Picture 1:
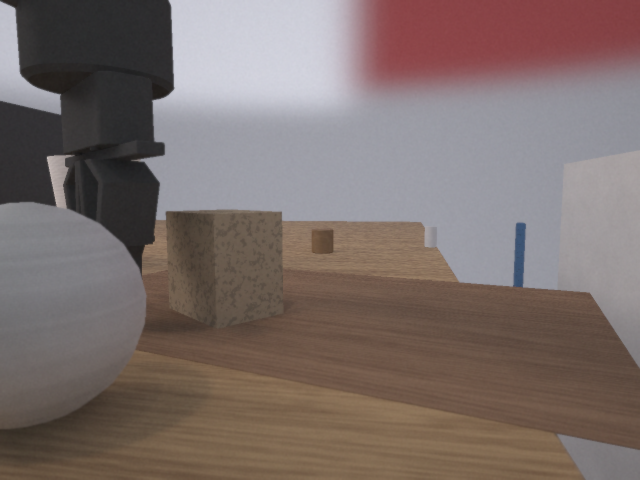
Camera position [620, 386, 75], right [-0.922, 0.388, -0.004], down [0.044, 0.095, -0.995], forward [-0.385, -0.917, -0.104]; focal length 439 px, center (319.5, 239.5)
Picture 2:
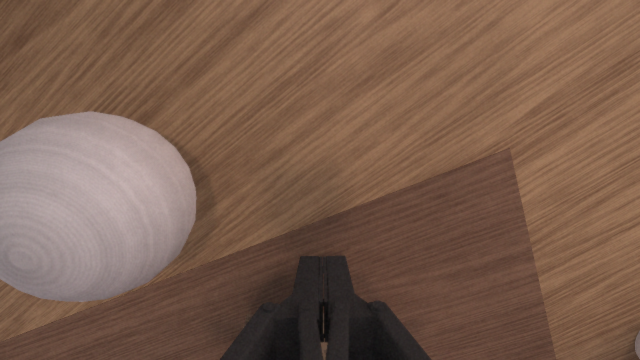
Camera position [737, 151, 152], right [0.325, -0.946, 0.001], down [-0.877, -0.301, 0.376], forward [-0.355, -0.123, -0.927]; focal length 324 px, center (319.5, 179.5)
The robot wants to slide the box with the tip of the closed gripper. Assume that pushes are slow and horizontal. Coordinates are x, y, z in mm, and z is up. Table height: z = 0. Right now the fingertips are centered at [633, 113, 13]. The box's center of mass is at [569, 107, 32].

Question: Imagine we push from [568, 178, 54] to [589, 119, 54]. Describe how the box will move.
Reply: It slides, and turns clockwise by about 30° (seen from above).
